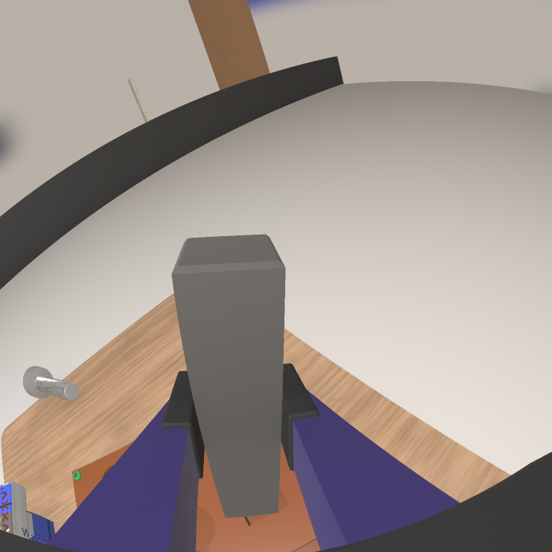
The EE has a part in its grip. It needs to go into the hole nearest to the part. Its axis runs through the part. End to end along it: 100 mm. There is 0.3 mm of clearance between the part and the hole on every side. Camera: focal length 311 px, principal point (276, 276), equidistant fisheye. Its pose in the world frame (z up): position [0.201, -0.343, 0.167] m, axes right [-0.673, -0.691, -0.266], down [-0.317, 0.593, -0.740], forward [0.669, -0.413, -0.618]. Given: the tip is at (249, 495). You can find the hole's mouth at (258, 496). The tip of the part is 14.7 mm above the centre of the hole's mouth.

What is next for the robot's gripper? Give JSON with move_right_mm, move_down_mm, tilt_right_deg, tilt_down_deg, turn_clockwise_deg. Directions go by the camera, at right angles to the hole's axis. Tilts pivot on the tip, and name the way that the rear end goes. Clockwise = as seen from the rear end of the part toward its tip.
{"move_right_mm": -1.0, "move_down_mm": -2.0, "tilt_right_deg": -15, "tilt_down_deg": 17, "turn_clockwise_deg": -18}
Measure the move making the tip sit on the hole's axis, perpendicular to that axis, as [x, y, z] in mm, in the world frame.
[2.1, -0.7, 0.0]
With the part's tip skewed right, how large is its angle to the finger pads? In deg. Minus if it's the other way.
0
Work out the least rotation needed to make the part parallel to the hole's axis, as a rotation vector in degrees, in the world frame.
[-23, -1, 0]
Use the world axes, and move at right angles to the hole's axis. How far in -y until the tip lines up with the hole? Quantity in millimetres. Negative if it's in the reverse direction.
1
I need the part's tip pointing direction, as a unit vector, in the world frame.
[-0.02, 0.39, -0.92]
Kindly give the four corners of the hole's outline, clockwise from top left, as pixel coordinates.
(229, 488), (267, 467), (290, 503), (248, 526)
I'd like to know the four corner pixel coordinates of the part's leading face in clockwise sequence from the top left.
(225, 478), (268, 475), (275, 511), (228, 516)
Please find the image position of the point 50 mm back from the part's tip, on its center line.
(240, 418)
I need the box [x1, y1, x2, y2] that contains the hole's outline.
[229, 467, 290, 526]
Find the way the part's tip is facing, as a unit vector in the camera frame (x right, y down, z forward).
[-0.01, 0.92, 0.39]
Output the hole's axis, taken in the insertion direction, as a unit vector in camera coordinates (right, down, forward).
[0.27, 0.74, 0.62]
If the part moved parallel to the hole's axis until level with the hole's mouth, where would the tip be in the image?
(260, 500)
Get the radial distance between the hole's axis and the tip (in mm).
2 mm
